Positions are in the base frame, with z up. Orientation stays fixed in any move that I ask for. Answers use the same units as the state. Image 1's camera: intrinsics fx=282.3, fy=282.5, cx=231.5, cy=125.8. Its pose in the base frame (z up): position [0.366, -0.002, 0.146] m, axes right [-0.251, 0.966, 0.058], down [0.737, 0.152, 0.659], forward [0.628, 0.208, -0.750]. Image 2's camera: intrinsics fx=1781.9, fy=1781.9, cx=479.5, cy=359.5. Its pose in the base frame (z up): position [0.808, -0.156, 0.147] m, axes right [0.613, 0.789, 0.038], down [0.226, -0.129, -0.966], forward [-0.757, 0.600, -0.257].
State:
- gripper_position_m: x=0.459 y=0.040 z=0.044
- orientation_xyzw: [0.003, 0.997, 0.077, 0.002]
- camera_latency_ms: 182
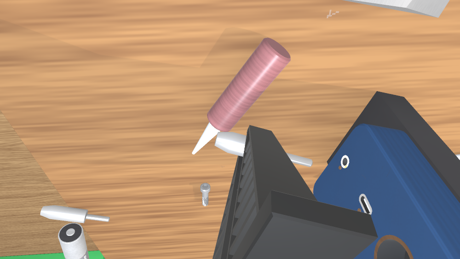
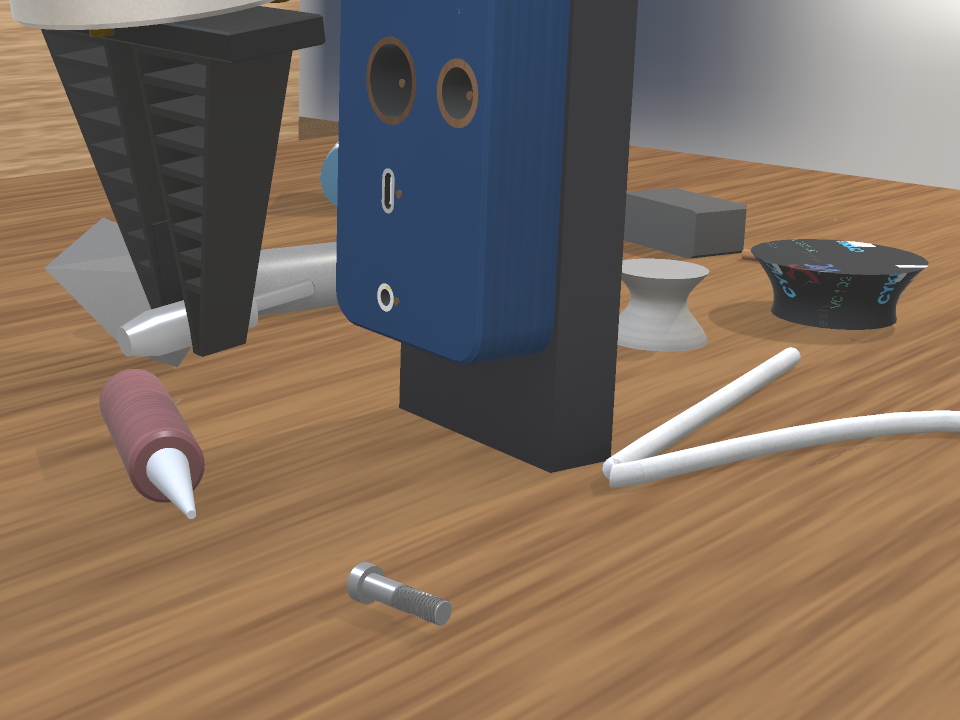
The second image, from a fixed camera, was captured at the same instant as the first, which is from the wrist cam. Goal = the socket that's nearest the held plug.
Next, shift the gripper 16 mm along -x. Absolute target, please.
x=0.443 y=0.040 z=0.044
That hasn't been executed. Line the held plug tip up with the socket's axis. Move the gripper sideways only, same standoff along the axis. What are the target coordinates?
x=0.459 y=0.040 z=0.039
